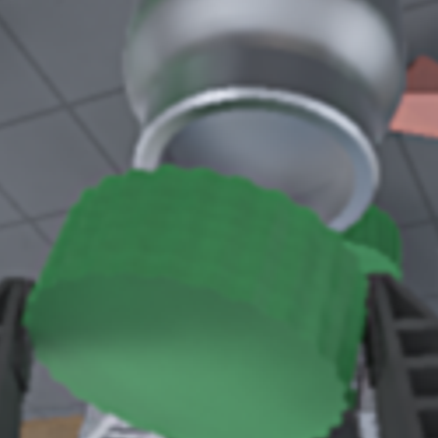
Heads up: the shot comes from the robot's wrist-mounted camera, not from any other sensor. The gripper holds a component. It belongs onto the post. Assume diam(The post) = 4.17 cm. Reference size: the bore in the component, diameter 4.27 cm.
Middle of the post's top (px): (255, 181)
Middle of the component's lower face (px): (213, 273)
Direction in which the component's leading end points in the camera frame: [0.27, -0.70, 0.66]
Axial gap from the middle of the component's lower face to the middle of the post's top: 22 mm
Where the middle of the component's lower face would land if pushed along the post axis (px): (225, 168)
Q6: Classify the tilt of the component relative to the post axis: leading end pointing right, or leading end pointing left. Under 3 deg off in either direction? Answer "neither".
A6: Right
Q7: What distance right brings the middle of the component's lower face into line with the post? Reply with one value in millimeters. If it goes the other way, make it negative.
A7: 5
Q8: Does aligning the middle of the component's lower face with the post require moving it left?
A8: No
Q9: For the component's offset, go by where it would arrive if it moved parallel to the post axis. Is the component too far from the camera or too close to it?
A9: Too close to the camera, by 3 mm.
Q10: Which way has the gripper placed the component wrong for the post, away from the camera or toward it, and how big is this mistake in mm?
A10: Toward the camera, 3 mm.
